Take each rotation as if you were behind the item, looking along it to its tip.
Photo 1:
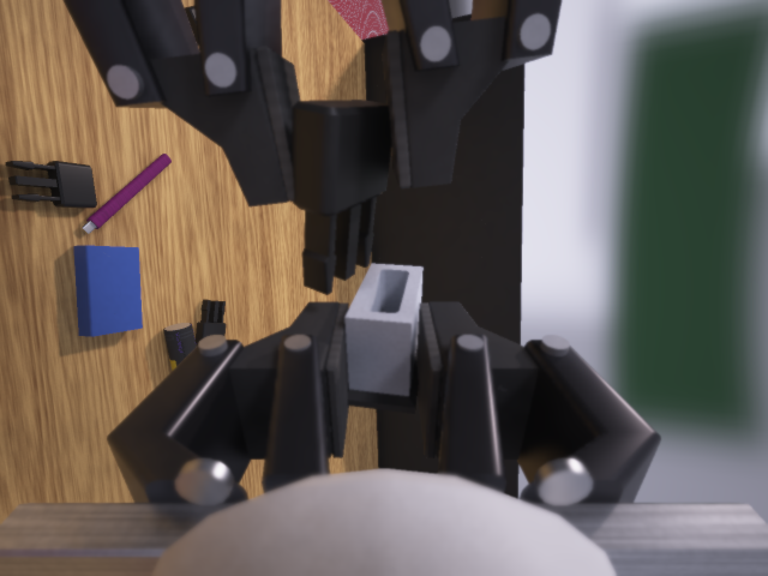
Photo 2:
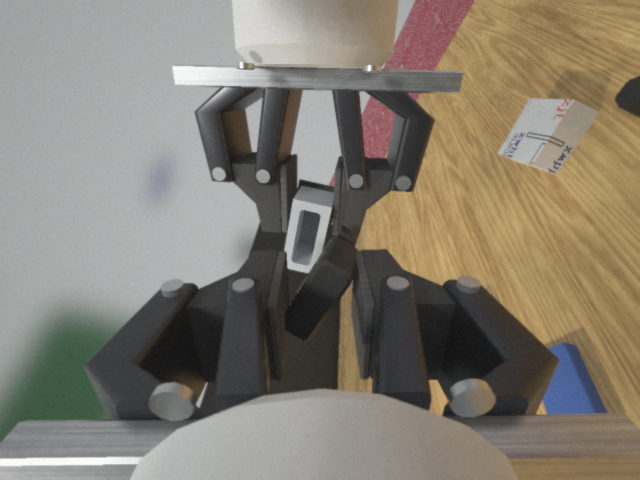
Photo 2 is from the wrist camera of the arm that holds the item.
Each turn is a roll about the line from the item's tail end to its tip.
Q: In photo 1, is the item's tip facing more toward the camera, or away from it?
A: away
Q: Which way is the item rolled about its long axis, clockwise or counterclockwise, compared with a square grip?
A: clockwise
